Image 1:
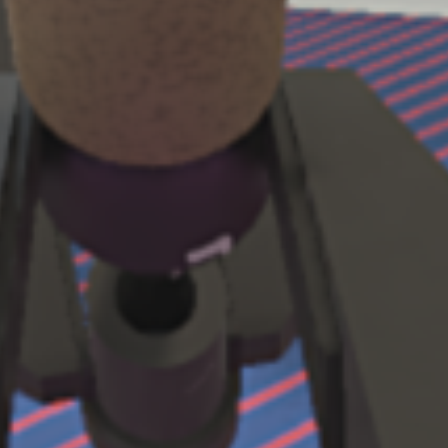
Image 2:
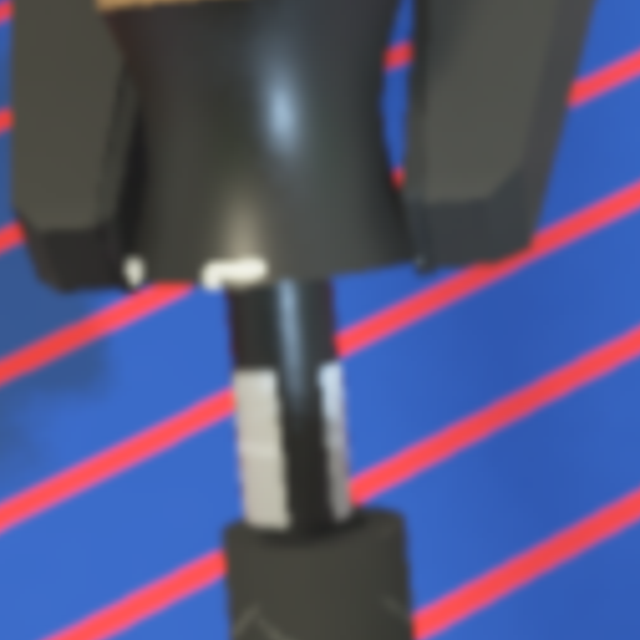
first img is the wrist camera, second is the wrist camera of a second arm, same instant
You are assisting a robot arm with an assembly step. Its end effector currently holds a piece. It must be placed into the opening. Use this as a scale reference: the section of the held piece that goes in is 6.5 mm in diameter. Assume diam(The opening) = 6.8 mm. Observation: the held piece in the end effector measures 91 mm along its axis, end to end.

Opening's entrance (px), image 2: (312, 524)
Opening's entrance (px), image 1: (155, 294)
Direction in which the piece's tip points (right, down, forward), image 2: [0.09, 0.99, 0.06]
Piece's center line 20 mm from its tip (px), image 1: (150, 120)
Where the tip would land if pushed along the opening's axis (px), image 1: (155, 251)
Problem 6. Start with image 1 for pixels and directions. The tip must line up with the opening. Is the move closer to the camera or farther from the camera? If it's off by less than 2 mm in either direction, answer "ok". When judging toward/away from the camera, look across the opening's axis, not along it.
Closer
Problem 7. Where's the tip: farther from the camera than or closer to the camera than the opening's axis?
Farther
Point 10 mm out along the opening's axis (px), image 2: (298, 364)
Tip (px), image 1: (155, 243)
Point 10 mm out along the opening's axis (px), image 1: (153, 239)
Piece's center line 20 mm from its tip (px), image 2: (269, 182)
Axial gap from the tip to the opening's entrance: 1.5 mm
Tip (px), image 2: (298, 514)
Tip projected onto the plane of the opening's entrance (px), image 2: (301, 539)
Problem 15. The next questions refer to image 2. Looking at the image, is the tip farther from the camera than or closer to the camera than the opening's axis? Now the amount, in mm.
3.5 mm closer
